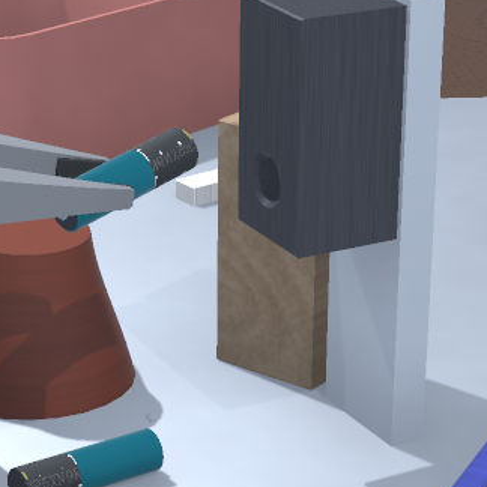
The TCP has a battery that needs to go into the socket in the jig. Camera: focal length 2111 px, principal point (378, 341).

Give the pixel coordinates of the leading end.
(183, 147)
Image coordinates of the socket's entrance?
(265, 180)
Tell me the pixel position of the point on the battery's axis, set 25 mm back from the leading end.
(124, 178)
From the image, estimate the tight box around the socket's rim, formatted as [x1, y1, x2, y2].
[254, 156, 277, 203]
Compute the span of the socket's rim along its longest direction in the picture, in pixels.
47 px
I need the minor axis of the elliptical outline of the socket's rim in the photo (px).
22 px
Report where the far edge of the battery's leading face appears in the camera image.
(171, 150)
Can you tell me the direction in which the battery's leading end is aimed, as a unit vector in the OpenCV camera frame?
[0.67, -0.44, 0.60]
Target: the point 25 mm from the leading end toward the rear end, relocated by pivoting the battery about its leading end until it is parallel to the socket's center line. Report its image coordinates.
(111, 159)
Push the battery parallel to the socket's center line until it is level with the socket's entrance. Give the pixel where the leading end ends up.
(249, 137)
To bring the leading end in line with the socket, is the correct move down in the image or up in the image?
down
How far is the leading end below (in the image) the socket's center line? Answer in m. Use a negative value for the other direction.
-0.0144
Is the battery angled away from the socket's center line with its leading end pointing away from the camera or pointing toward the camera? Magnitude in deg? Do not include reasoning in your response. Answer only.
away, 9.8°
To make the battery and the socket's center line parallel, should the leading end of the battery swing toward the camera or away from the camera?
toward
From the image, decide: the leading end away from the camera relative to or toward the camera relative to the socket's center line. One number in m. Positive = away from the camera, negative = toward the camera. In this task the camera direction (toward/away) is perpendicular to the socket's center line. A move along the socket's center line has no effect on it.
+0.0062
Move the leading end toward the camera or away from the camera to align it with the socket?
toward
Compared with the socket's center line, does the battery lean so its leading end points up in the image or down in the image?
up
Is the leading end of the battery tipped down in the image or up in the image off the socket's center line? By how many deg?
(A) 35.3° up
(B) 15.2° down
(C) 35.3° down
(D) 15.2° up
D
